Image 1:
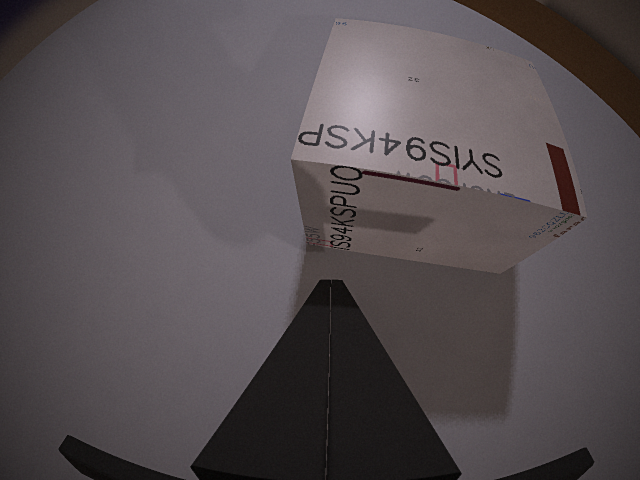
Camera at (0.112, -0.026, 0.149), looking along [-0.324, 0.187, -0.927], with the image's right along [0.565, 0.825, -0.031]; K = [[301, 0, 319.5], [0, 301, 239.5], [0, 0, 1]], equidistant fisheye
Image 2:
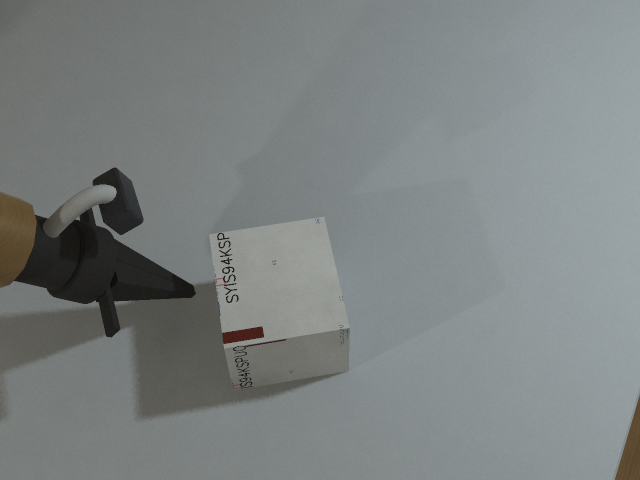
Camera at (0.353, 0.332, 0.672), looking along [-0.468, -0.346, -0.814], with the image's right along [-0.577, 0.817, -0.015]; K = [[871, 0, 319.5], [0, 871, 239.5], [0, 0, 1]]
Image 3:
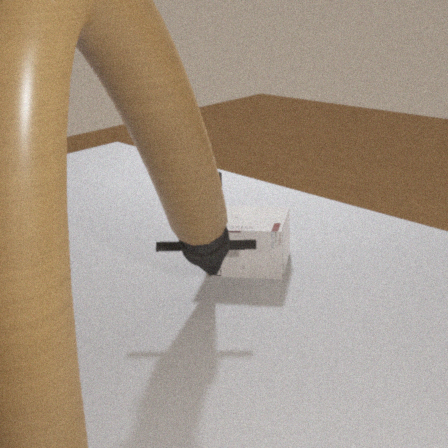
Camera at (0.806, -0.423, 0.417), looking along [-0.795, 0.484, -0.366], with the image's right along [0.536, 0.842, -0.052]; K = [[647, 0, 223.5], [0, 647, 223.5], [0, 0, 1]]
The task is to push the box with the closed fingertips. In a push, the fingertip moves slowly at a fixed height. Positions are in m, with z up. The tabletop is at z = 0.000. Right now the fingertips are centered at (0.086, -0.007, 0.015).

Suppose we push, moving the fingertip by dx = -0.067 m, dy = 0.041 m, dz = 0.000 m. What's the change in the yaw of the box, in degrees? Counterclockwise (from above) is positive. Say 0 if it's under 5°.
-34

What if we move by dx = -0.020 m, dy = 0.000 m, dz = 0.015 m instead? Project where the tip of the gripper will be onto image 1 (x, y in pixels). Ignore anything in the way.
(304, 238)

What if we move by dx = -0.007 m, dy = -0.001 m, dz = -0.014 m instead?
(320, 280)

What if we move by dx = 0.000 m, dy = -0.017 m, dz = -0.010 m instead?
(301, 308)
